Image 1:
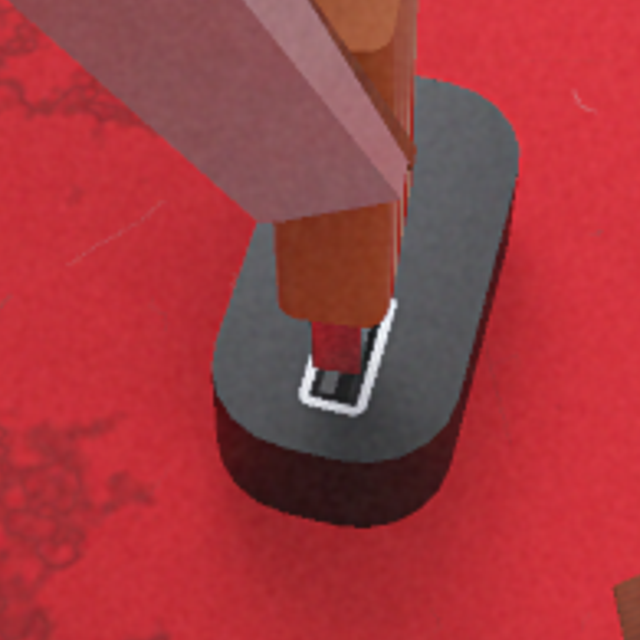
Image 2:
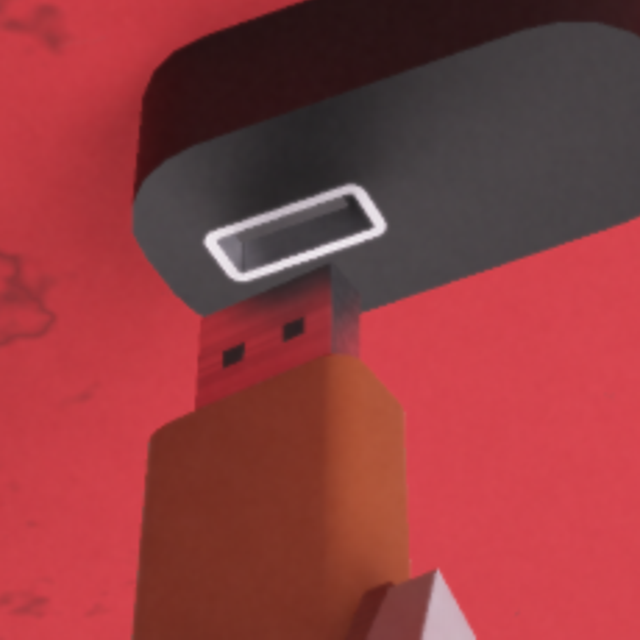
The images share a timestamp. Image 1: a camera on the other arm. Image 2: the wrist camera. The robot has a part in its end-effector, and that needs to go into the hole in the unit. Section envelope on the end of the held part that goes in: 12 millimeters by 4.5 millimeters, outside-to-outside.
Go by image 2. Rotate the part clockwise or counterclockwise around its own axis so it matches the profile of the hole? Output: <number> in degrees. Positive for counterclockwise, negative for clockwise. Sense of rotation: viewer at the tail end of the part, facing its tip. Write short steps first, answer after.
Across its tip, its midline runs from (214, 333) to (347, 276)
Matched to the hole, that would run from (210, 329) to (350, 280)
So it's rolled about 6° counterclockwise
Final answer: -6

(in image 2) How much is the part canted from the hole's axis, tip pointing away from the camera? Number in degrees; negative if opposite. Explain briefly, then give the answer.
Tip at (280, 305)
20 mm back along its center line: (275, 509)
If it were straight, that would be at (276, 513)
The difference has a component of 4.0 px towards the camera
At about 8.62 px/mm, that's 4.0 / 8.62 = 0.5 mm
Its tail end leans asin(0.5 / 20) = 1° that way, so its tip points away from the camera
Final answer: 1

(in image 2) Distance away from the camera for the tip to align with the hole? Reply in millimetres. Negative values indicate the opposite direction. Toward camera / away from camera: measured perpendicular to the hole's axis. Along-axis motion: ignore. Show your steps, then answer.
Image 2: tip at (280, 305), hole at (295, 233)
Image 1: tip at (346, 318), hole at (348, 348)
Let g be the gap along the axis, d the offset away from image 2's camera, and s the offset to the right in image 2
s ≈ -1.1 mm
In image 2 it looks 5.6 mm out along the axis: 0.72 g + 0.7 d = 5.6
In image 1 it looks 2.8 mm out along the axis: 0.53 g - 0.53 d + 0.66 s = 2.8
Solving: g = 7.2 mm, d = 0.6 mm
Final answer: -0.6

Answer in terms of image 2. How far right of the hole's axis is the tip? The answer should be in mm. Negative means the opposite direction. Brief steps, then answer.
Tip at (280, 305), hole at (295, 233)
Gap along the axis ≈ 7.3 mm
Pushed straight in, it lands at (281, 238)
Its miss has a component of 14.2 px left
Scale that way ≈ 12.48 px/mm
Offset = 14.2 / 12.48 = 1.1 mm
Final answer: -1.1
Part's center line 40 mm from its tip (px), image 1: (344, 31)
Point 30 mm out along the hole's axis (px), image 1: (354, 159)
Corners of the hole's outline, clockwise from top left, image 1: (340, 291), (387, 302), (356, 407), (307, 396)
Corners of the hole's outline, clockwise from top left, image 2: (214, 239), (352, 191), (376, 227), (240, 274)
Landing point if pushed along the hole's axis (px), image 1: (345, 359)

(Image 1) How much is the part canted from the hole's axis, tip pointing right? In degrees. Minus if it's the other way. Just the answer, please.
1
